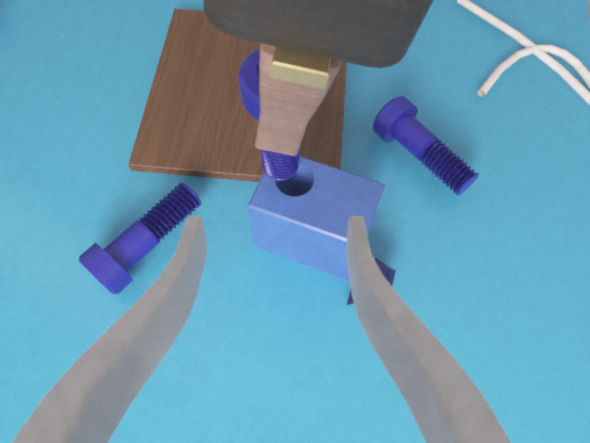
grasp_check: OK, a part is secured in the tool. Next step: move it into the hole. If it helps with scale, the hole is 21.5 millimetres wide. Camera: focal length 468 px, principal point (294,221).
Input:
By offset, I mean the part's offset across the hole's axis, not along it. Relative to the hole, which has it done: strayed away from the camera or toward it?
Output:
away
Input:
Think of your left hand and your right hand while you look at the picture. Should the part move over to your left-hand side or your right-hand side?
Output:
It should move over to the right-hand side.
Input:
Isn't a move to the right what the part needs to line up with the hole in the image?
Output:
Yes
